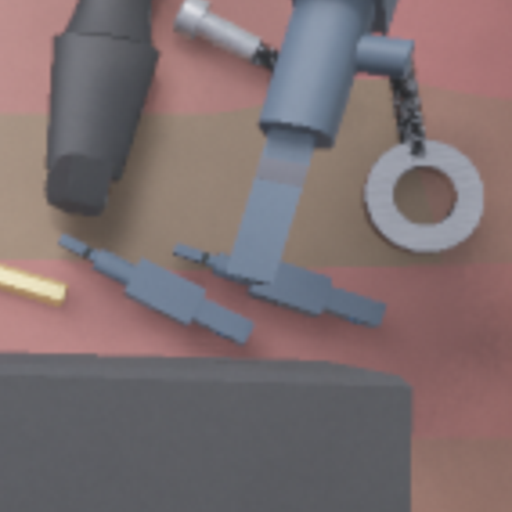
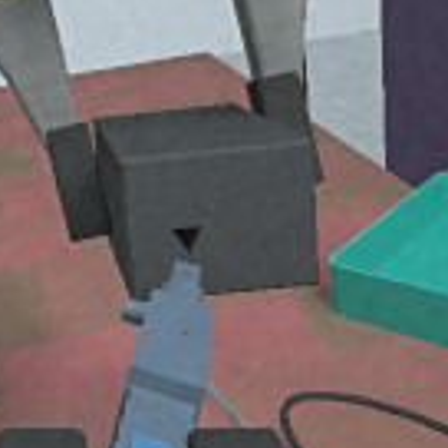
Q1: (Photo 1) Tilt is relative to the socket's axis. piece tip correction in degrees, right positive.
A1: 15
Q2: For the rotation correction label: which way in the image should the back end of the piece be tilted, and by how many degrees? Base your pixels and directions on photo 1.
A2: Left, 15°
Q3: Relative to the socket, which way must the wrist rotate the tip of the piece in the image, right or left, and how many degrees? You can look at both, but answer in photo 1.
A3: Right, 15 degrees
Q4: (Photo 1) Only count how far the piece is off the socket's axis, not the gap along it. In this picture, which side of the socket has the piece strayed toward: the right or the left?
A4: It has strayed toward the right.
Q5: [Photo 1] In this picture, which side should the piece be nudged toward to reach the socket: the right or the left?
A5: It should be nudged toward the left.
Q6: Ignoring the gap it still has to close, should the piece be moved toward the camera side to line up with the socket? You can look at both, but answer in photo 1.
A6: Yes
